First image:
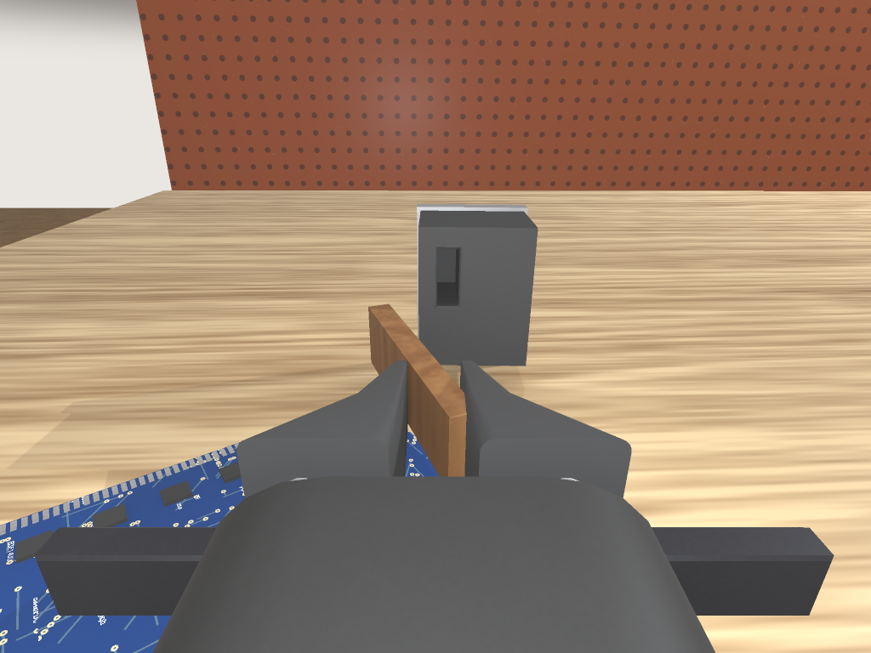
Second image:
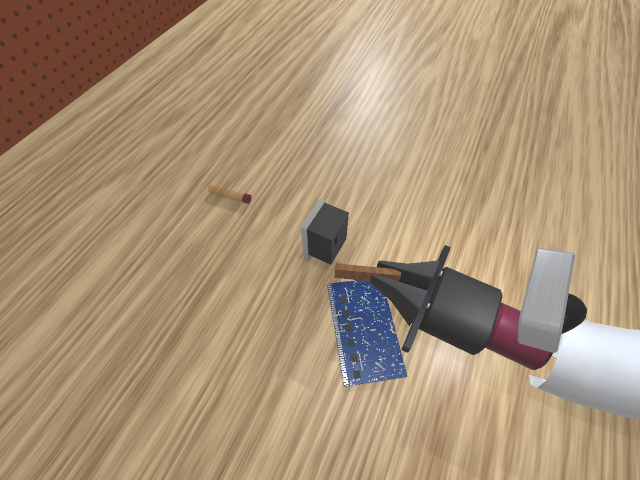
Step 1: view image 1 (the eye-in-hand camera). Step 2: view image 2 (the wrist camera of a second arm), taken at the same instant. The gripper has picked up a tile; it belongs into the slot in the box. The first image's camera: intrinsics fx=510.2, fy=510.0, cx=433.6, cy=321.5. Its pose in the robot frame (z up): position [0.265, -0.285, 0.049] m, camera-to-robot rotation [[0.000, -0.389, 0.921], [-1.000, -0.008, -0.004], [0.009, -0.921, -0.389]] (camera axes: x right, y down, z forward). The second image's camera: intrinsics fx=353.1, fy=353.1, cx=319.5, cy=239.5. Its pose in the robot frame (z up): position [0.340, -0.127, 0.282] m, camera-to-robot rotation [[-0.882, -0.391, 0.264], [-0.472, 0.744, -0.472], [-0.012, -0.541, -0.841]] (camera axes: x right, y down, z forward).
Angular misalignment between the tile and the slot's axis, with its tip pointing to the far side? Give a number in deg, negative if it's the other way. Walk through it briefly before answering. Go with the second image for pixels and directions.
If it were straight, the tile would be seen about 79° from end-on
It's seen about 90° from end-on
Its back end leans 90 - 79 = 11° to the far side, so its tip points to the near side
Final answer: -11

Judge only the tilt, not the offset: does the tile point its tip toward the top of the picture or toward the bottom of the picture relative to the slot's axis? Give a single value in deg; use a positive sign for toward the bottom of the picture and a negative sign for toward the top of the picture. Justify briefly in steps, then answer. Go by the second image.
Tip at [335, 270]
50 mm back along its center line: [388, 276]
If it were straight, that would be at [384, 293]
The difference has a component of 17.4 px toward the top of the picture
At about 1.09 px/mm, that's 17.4 / 1.09 = 16.0 mm
Its back end leans asin(16.0 / 50) = 19° that way, so its tip points toward the bottom of the picture
Final answer: 19

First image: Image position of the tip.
[379, 333]

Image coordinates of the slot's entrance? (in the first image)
[448, 278]

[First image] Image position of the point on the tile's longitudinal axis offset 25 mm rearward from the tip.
[406, 371]

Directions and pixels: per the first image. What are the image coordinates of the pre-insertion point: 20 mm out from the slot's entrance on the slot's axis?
[450, 301]

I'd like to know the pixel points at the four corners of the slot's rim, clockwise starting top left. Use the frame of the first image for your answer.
[437, 248], [459, 249], [458, 306], [436, 306]

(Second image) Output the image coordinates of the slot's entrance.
[335, 242]

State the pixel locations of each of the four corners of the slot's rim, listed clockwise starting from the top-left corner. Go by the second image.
[337, 234], [337, 244], [334, 250], [334, 239]

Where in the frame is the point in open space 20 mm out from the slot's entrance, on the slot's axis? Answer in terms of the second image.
[355, 250]

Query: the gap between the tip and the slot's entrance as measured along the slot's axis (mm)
9.9

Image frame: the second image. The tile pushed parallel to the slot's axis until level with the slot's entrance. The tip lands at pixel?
[325, 266]

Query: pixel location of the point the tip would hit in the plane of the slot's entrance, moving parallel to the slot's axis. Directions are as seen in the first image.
[382, 320]
